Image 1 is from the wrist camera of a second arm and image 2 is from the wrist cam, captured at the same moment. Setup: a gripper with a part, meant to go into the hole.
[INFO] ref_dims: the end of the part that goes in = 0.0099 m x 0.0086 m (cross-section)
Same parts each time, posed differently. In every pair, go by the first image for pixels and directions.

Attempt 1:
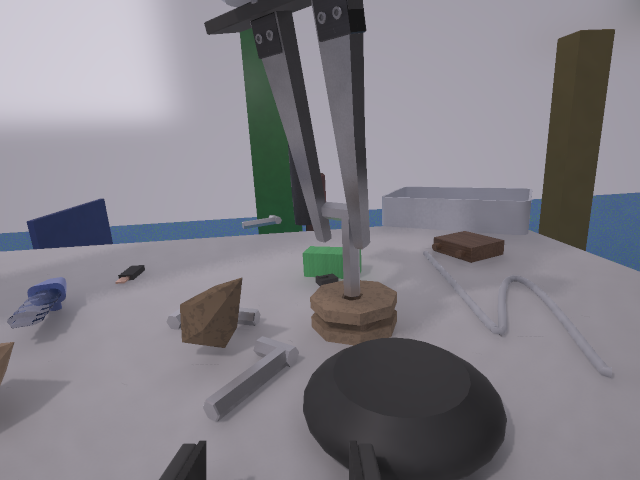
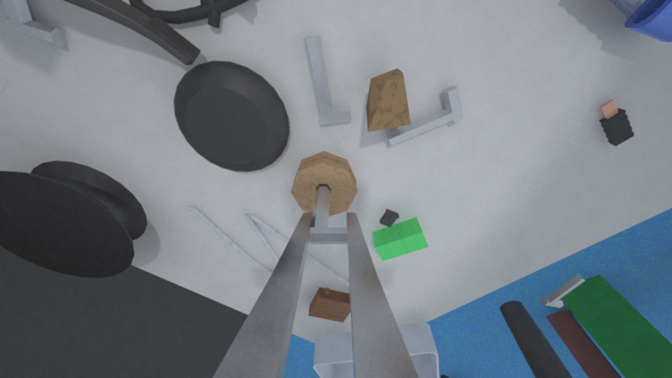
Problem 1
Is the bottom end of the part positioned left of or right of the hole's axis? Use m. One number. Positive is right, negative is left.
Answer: 0.0000
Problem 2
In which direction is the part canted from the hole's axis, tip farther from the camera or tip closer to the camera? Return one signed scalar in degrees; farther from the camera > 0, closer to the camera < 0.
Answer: 0
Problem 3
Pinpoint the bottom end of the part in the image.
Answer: x=352, y=294
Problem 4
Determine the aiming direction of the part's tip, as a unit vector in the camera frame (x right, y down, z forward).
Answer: [0.05, 0.97, 0.26]

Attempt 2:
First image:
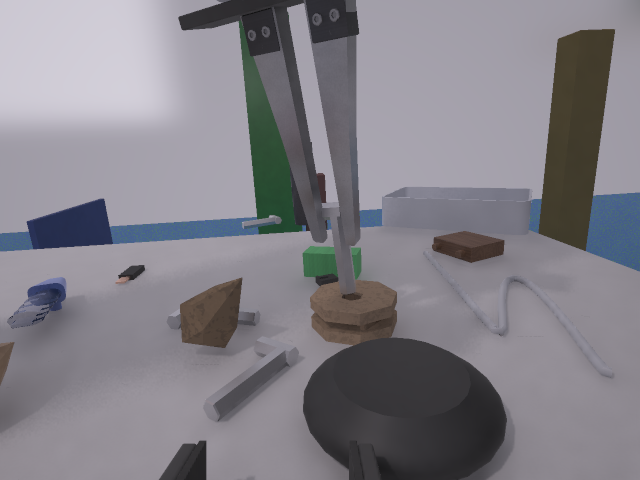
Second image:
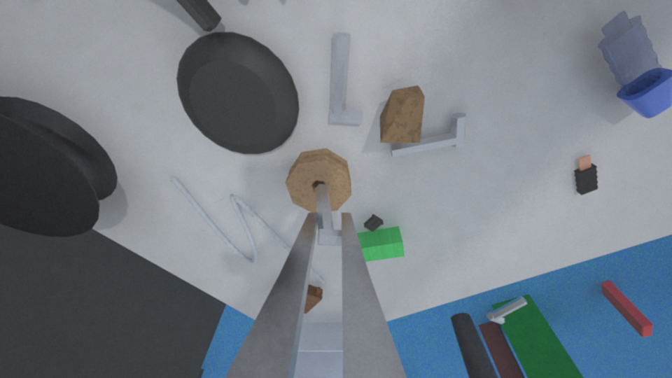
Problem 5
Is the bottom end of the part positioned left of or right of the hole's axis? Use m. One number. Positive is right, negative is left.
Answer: -0.0020
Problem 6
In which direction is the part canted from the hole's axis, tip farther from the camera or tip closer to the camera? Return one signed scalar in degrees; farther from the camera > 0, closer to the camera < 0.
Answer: -5
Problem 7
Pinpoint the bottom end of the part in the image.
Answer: x=348, y=292
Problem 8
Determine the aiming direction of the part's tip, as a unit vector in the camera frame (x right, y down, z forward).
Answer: [0.14, 0.98, 0.16]

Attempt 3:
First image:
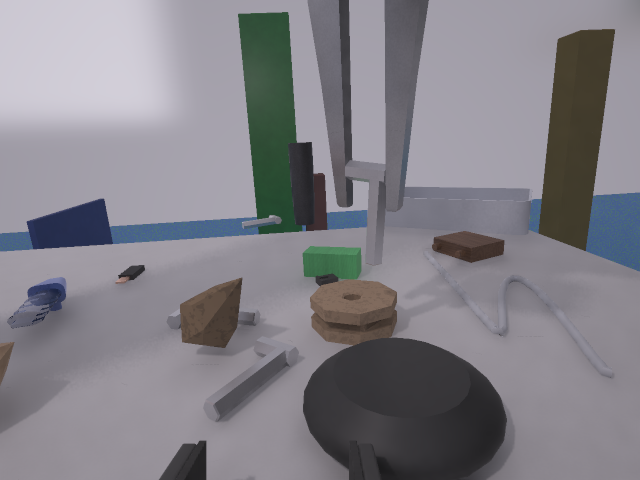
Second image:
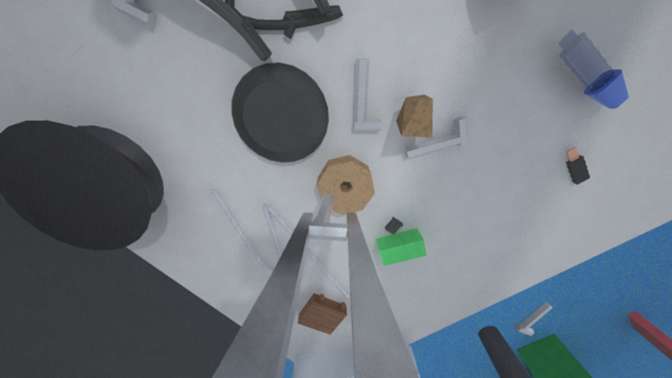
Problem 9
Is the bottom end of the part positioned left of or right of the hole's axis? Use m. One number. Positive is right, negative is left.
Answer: 0.0118
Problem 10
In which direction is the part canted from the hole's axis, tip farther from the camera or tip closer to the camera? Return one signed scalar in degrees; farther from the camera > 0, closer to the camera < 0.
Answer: 6
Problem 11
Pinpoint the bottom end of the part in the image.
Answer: x=373, y=262
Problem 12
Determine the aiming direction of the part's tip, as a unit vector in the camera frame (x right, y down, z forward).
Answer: [-0.01, 0.93, 0.35]

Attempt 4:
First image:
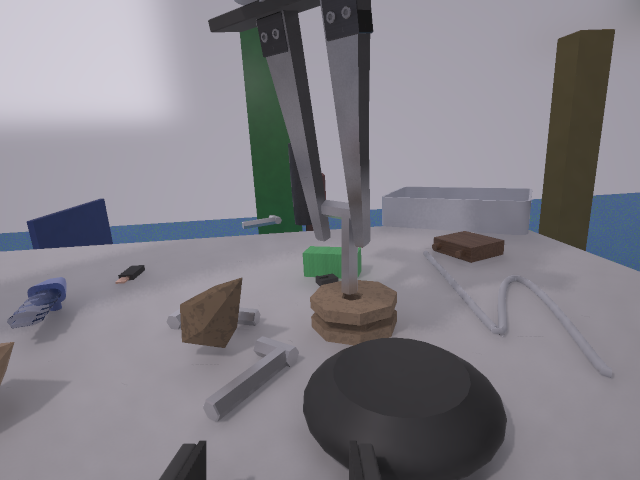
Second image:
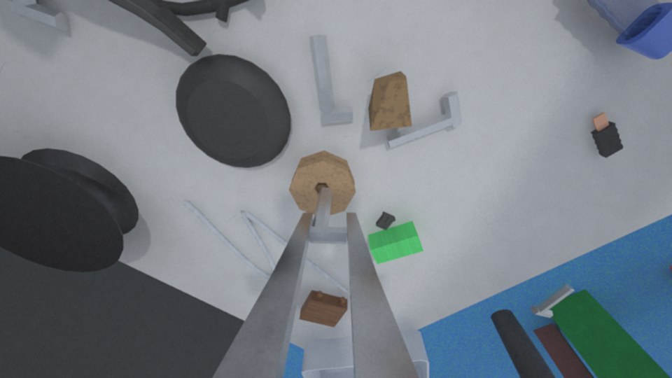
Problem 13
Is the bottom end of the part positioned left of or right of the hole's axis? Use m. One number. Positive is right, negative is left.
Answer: -0.0015
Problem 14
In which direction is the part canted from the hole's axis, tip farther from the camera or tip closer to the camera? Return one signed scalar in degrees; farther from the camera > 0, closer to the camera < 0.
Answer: 2
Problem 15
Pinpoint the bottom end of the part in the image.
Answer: x=349, y=291
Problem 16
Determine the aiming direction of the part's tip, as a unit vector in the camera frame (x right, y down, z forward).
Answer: [0.02, 0.96, 0.29]

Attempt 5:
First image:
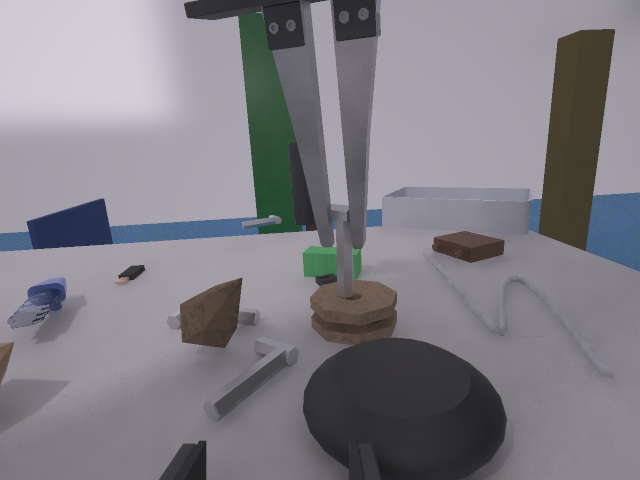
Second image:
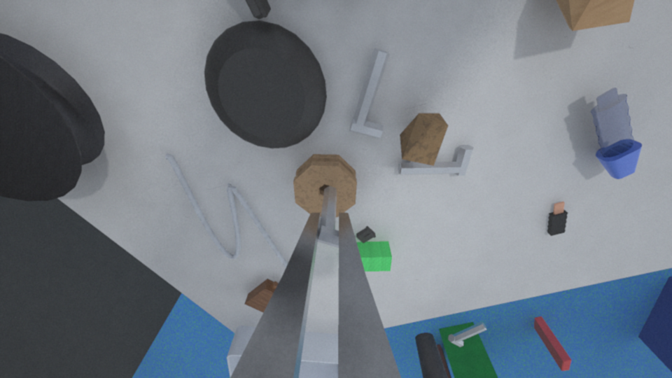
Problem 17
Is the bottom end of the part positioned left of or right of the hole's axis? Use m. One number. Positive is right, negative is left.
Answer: -0.0038
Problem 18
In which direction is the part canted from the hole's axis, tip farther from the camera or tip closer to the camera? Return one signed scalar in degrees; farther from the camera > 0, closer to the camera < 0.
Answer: 0
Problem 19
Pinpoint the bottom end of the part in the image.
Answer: x=345, y=295
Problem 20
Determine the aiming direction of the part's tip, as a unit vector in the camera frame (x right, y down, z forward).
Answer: [0.03, 0.96, 0.26]

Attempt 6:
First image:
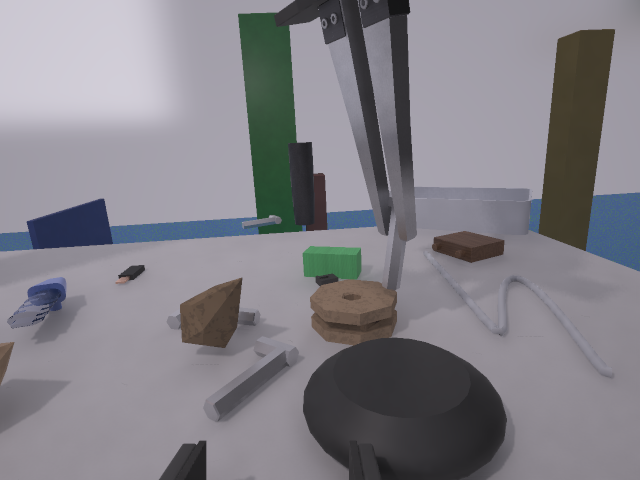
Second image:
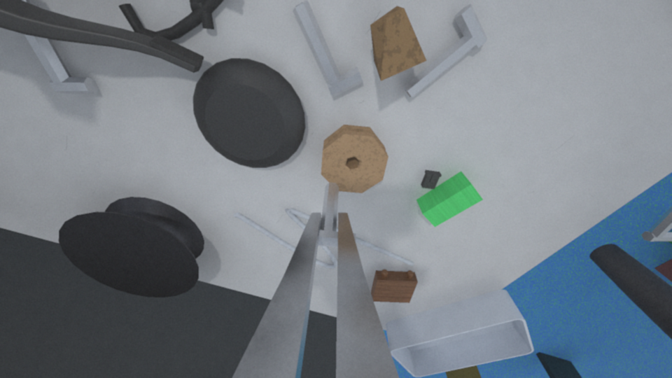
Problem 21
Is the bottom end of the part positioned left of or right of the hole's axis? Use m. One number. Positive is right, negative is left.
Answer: 0.0213
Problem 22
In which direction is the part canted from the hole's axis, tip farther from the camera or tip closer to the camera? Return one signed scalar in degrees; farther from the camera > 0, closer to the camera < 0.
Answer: -3
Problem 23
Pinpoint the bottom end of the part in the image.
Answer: x=390, y=287
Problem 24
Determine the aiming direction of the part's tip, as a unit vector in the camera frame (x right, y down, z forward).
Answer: [-0.08, 0.97, 0.22]
